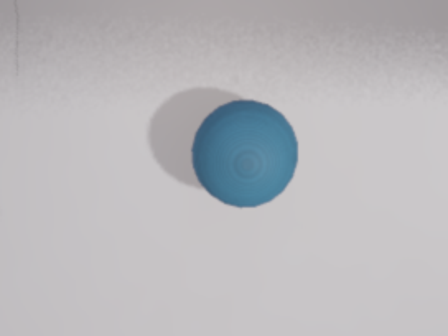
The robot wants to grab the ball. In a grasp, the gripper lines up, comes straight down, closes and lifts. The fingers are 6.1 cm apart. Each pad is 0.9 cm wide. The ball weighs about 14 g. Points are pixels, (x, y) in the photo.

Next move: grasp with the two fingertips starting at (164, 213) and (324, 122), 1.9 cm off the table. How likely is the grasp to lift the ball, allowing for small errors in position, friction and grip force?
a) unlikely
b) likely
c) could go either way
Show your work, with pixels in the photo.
Way in: clear.
The fingers overlap it by 1.6 cm from their tips.
Width at the pads: 3.5 cm
Once gripped, the pads press on it about 10° from head-on.
Weight: about 14 g
Center of mass: (244, 154), 0.4 cm horizontally from the middle of where it's gripped
The pads can hold that.
Answer: b
